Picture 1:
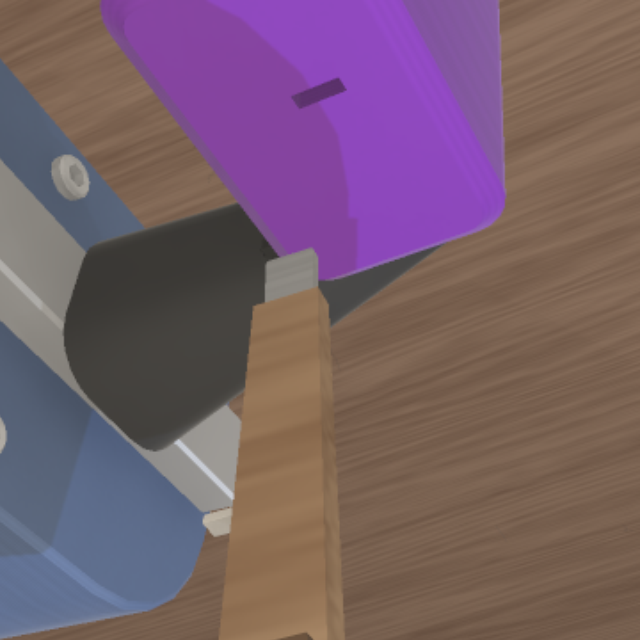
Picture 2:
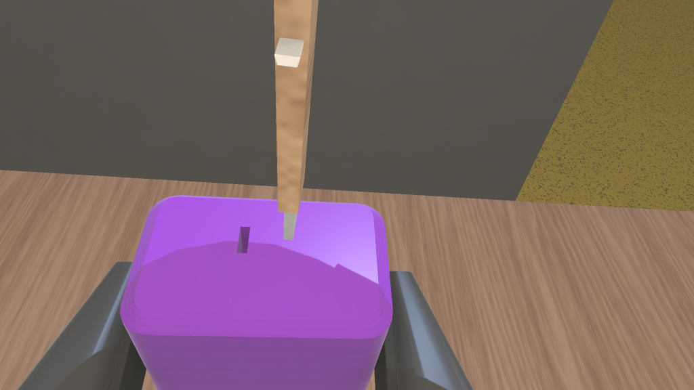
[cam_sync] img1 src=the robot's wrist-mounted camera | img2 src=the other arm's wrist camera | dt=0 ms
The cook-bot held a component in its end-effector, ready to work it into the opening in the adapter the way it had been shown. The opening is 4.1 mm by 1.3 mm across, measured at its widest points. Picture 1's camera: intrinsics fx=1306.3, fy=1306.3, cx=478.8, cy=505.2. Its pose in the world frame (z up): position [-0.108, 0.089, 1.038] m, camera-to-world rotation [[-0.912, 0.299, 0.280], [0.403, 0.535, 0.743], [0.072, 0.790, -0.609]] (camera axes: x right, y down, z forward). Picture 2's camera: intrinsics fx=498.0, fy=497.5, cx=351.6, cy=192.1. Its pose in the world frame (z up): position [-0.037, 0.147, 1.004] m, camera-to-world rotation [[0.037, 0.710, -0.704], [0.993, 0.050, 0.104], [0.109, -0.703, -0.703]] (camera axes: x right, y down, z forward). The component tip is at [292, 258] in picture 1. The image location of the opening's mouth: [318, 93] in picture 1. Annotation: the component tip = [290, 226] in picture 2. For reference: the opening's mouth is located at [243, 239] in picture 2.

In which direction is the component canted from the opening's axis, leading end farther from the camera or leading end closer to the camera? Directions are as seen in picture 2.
Closer

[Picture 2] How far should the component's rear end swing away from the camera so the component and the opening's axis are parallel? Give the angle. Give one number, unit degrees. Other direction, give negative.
-3.5

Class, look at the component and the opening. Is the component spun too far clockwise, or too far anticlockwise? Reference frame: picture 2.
clockwise

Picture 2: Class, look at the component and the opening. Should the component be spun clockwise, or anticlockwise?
anticlockwise

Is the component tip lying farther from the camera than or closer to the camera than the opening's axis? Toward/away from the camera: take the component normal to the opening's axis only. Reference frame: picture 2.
Closer

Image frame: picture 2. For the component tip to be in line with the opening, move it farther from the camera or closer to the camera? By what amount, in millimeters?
Farther, 5.6 mm

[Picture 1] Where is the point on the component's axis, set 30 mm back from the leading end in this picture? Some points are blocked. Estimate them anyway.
[283, 588]

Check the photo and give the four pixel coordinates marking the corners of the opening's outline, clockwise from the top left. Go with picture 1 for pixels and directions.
[290, 96], [338, 77], [346, 90], [299, 109]

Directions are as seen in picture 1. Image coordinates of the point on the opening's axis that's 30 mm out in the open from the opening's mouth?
[288, 395]

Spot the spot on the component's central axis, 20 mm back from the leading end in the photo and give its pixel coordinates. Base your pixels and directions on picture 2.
[296, 63]

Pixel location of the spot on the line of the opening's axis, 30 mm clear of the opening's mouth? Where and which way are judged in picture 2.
[224, 29]

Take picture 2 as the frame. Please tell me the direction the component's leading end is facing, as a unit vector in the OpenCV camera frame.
[-0.11, 0.70, 0.71]

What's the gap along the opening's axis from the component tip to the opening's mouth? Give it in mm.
9.8 mm

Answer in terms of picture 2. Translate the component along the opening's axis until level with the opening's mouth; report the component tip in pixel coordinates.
[289, 274]

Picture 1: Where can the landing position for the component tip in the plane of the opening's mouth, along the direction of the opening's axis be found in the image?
[301, 173]
